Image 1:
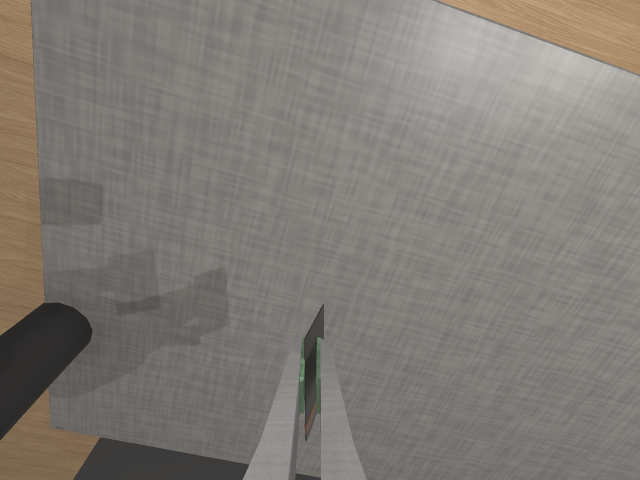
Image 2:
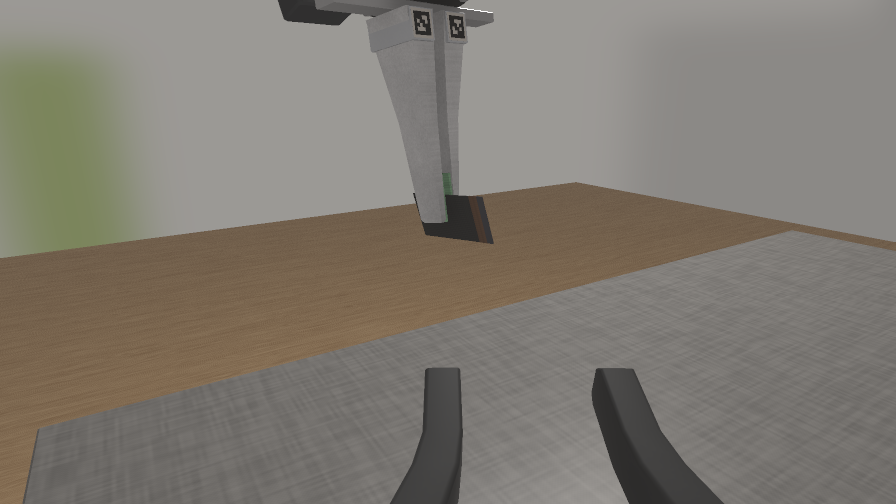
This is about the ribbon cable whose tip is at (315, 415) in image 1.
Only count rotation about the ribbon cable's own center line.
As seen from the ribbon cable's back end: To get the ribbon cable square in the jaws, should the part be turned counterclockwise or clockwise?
counterclockwise
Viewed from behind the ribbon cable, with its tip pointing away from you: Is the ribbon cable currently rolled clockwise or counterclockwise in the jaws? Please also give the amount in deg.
16° clockwise
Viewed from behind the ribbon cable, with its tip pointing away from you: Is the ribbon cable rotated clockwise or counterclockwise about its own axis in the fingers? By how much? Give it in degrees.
16° clockwise
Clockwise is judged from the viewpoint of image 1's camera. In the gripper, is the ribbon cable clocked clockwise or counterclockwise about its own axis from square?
clockwise
